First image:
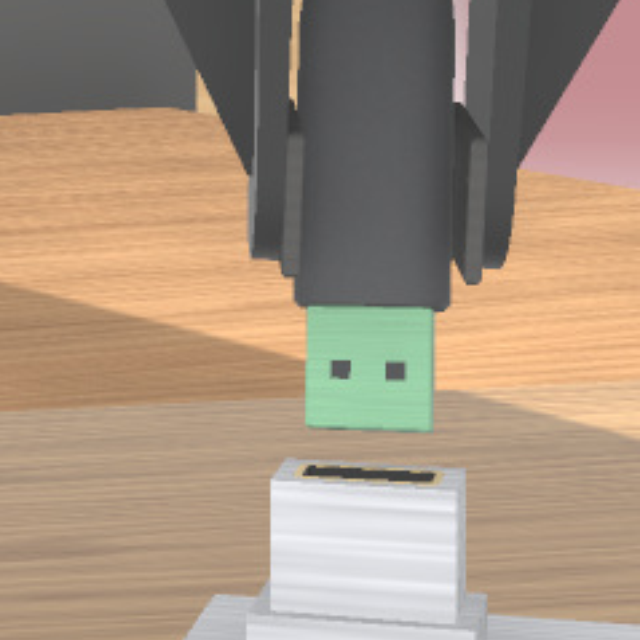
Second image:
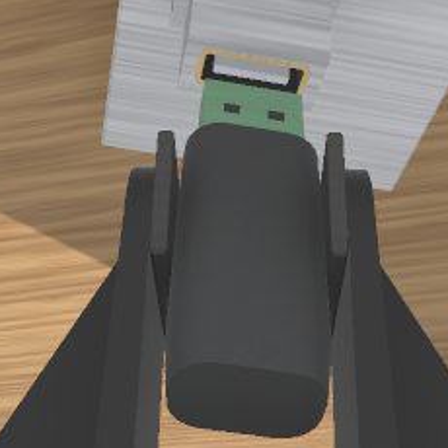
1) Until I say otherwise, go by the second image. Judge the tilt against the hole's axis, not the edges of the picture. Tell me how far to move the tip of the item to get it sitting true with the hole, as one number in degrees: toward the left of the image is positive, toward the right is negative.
-2°
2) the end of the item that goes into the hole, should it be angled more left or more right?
right
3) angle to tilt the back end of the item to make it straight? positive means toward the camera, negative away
-15°
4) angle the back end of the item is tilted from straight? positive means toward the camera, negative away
+15°
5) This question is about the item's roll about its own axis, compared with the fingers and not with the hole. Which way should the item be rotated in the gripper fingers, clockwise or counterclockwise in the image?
Counterclockwise
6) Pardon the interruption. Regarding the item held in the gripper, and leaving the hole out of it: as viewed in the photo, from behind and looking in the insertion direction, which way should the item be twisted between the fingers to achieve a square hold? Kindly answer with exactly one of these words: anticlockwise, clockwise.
anticlockwise
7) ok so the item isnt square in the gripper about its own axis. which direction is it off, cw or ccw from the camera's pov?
cw
